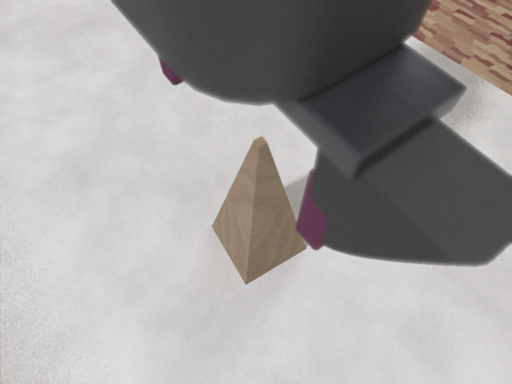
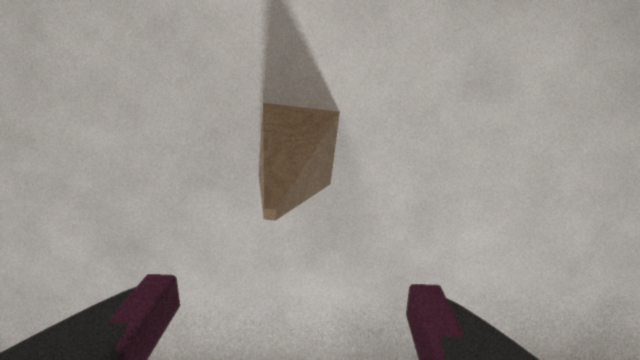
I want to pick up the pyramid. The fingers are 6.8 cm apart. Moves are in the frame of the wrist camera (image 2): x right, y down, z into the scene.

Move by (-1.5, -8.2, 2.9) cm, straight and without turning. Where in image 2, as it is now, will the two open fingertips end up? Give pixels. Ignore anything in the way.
(169, 51) and (347, 55)

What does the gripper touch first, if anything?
Nothing

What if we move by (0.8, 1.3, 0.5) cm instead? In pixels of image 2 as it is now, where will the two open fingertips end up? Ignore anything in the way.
(212, 325) and (430, 334)

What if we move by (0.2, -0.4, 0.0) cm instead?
(184, 276) and (412, 285)
